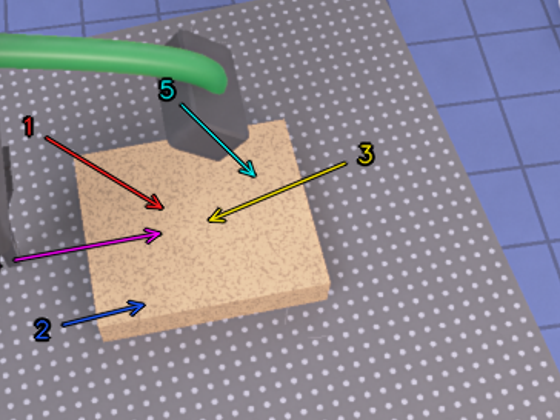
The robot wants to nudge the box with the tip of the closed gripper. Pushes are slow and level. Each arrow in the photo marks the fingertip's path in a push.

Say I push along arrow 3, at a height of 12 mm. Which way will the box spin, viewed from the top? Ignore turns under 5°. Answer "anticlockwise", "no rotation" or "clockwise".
no rotation
